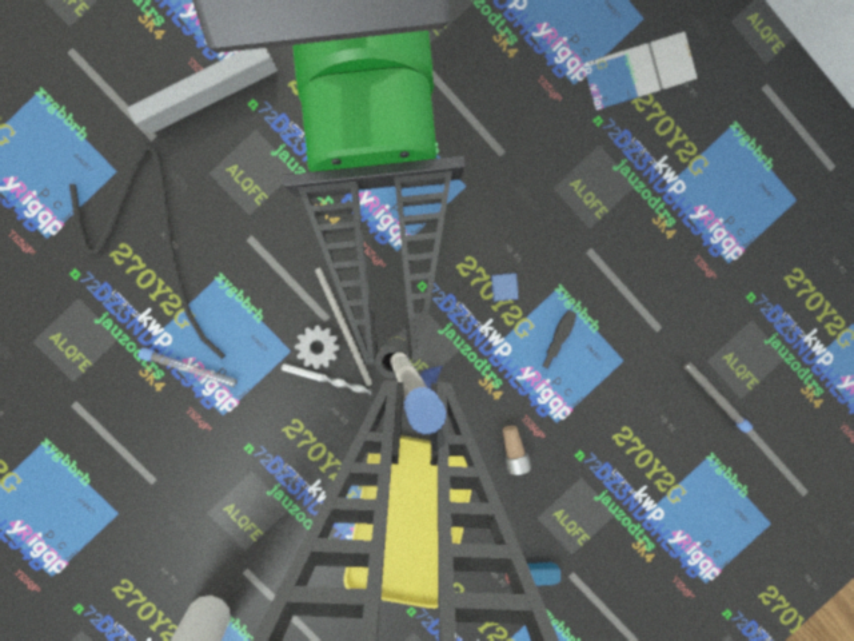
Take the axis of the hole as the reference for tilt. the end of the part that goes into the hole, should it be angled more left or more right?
right
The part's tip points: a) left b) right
a
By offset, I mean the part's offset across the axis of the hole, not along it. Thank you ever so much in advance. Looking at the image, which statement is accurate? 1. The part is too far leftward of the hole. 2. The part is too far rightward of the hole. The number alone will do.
2
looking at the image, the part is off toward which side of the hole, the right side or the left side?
the right side
